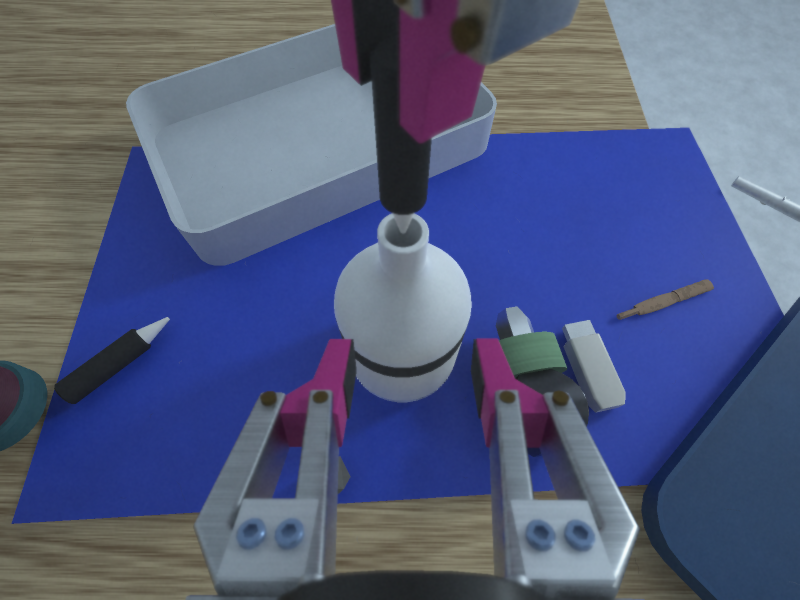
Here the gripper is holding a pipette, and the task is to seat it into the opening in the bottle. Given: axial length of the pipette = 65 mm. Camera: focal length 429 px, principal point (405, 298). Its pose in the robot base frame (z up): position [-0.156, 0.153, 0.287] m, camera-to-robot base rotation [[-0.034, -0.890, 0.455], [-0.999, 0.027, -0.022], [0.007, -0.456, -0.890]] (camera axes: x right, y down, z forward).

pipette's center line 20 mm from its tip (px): (403, 192)
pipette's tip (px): (403, 231)

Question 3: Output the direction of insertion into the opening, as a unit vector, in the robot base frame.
[0.00, 0.00, -1.00]
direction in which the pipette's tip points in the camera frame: [-0.01, 0.46, 0.89]

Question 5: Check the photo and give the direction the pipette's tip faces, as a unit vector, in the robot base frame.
[0.00, 0.00, -1.00]
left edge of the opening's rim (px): (383, 231)
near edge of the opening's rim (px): (403, 247)

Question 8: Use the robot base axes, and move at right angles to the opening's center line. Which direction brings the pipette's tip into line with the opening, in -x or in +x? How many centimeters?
0.00 cm
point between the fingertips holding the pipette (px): (404, 90)
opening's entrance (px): (403, 231)

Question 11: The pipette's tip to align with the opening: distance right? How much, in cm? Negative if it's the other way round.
0.00

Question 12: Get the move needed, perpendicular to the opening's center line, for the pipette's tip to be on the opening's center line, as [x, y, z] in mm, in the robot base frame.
[0.0, 0.0, 0.0]
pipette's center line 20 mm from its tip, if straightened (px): (403, 192)
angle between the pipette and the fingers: 0°
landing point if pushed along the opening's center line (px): (403, 231)
